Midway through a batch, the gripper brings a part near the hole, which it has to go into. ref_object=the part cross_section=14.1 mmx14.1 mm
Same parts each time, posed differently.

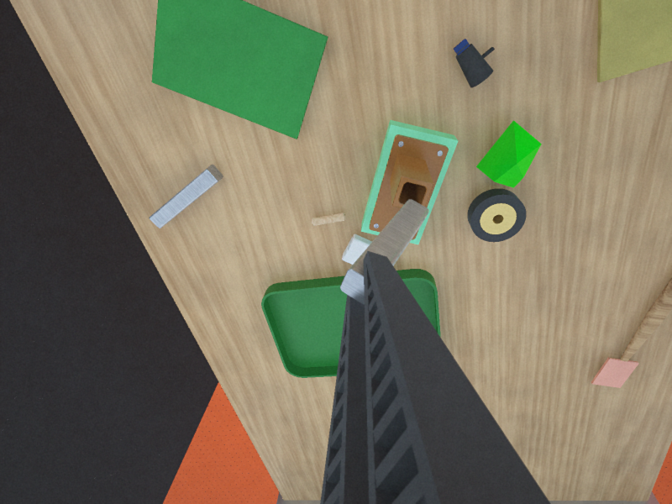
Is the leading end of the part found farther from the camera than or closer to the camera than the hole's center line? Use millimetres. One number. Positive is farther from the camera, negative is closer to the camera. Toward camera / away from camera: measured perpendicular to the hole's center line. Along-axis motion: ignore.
1
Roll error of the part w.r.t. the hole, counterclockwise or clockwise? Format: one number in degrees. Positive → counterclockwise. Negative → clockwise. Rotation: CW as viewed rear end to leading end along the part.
-7.8
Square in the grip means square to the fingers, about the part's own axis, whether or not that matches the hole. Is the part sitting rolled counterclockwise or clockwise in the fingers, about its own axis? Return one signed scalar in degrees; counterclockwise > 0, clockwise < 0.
-2.3
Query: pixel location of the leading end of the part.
[414, 213]

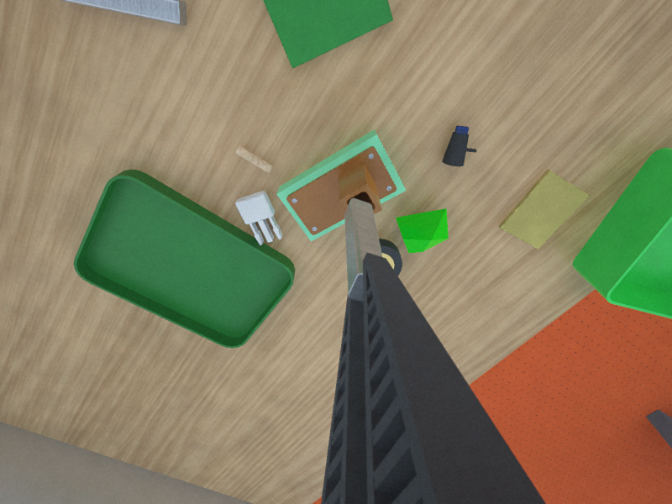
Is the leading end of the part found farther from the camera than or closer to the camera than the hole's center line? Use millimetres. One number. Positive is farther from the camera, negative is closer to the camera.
-4
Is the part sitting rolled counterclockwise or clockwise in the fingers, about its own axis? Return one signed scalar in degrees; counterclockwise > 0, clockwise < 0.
0.0
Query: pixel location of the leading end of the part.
[358, 210]

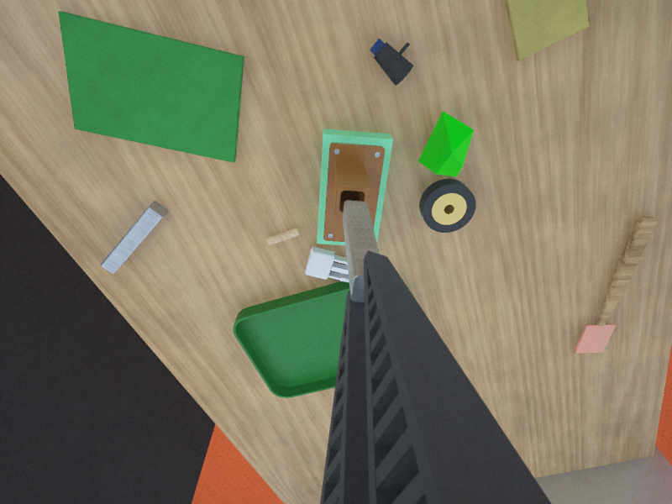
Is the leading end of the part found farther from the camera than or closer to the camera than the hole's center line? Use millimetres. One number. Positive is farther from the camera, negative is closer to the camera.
2
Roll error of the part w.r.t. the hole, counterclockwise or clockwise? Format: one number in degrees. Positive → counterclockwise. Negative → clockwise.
-0.9
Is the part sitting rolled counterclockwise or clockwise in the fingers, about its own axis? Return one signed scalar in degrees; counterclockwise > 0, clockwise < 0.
14.3
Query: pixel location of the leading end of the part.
[354, 211]

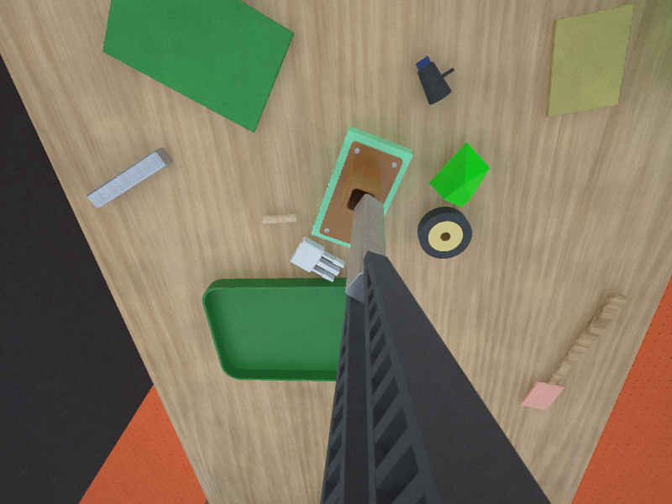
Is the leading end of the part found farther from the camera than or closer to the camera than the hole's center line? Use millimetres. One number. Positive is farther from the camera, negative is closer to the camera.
-2
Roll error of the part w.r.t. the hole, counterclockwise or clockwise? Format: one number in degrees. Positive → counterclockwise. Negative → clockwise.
-12.4
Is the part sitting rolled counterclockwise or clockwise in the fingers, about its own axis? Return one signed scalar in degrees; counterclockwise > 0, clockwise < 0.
-12.4
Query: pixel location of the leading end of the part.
[368, 207]
